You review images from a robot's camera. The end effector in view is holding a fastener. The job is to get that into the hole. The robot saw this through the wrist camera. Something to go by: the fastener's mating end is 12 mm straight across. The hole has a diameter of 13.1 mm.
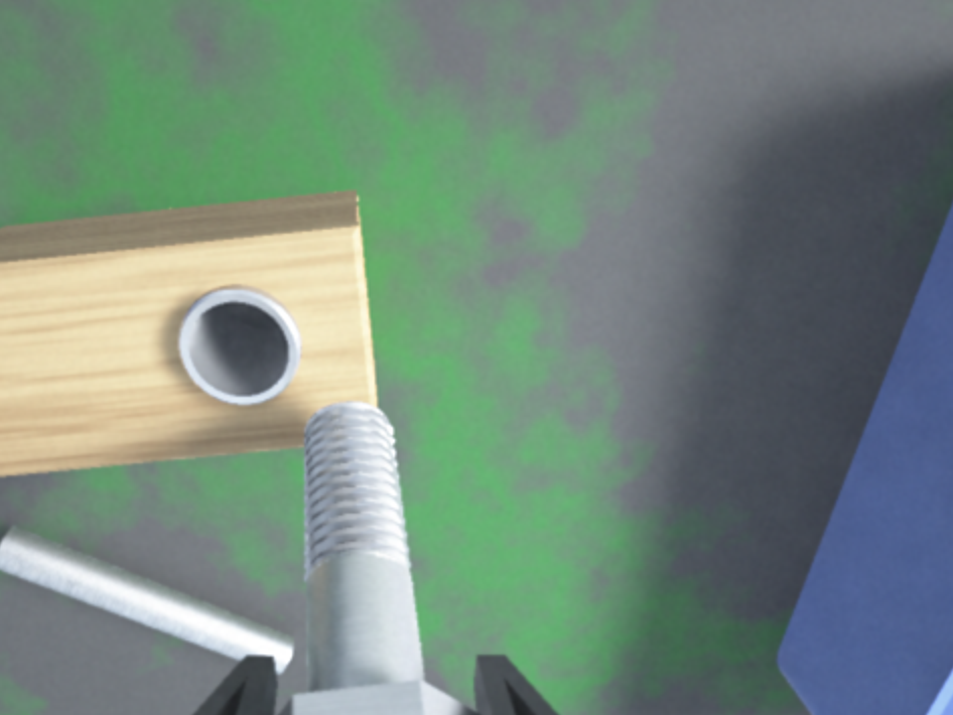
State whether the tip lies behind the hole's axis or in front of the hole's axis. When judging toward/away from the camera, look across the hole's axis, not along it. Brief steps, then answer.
Tip at (347, 431), hole at (239, 351)
Gap along the axis ≈ 4.1 mm
Pushed straight in, it lands at (347, 418)
Its miss has a component of 45.8 px away from the viewer
Scale that way ≈ 6.83 px/mm
Offset = 45.8 / 6.83 = 6.7 mm
Answer: Behind
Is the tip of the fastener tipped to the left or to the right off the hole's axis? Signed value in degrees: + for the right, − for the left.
-6
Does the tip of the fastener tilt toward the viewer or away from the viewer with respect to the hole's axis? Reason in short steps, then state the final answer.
Tip at (347, 431)
30 mm back along its center line: (362, 632)
If it were straight, that would be at (346, 574)
The difference has a component of 65.1 px away from the viewer
At about 7.7 px/mm, that's 65.1 / 7.7 = 8.5 mm
Its rear end leans asin(8.5 / 30) = 16° that way, so its tip points toward the viewer
Answer: Toward
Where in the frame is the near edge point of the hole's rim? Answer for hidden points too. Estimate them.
(245, 302)
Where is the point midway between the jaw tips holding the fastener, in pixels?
(375, 669)
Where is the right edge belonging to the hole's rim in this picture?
(288, 360)
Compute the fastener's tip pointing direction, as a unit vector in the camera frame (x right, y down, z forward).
[-0.08, -0.75, 0.66]
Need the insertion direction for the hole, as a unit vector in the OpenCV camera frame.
[-0.03, -0.52, 0.86]
